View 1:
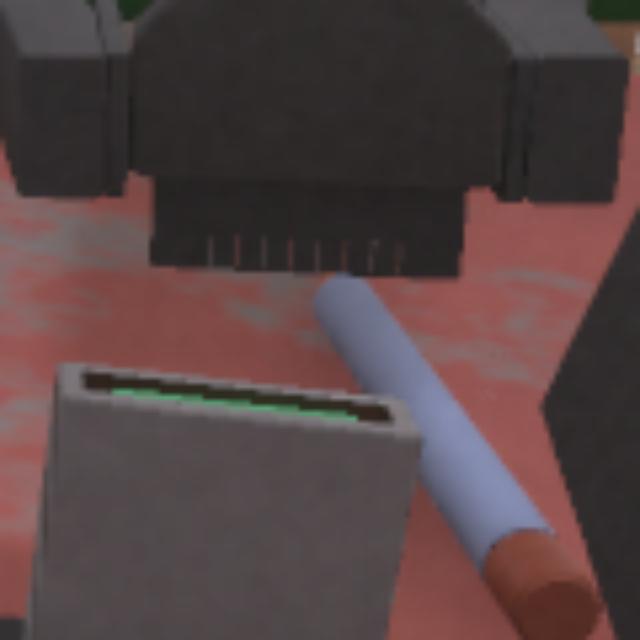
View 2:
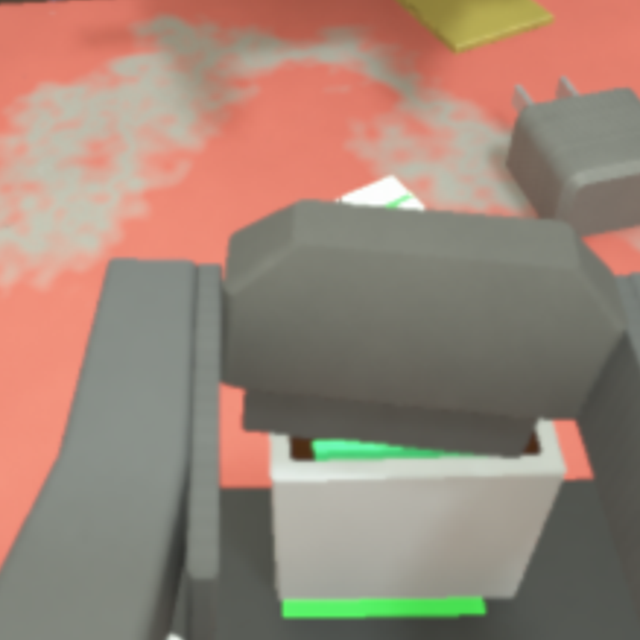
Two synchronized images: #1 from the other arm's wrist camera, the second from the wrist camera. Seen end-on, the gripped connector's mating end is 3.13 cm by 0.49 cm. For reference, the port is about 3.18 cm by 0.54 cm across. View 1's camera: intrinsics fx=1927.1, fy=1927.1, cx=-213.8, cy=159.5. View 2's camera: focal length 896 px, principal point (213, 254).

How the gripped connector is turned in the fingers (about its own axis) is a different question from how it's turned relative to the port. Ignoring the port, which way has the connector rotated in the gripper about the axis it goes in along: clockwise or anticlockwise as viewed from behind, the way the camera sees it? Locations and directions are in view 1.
clockwise
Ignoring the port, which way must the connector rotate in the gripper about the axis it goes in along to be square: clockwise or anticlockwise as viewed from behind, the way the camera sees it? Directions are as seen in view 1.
anticlockwise
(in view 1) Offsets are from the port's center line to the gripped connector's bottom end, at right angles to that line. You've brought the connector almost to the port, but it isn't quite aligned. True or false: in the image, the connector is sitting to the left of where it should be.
False
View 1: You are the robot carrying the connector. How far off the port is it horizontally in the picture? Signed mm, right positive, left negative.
+4.5 mm
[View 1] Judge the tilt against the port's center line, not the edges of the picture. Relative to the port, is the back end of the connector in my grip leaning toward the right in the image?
No
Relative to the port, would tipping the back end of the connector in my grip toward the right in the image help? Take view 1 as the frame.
Yes
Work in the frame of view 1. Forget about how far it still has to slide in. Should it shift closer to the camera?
Yes
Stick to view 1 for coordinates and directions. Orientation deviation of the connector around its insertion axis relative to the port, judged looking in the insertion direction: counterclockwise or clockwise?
clockwise
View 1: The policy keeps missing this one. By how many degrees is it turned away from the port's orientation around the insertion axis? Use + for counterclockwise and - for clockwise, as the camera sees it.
-5.2°
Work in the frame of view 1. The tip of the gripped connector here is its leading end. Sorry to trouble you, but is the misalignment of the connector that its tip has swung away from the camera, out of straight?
Yes
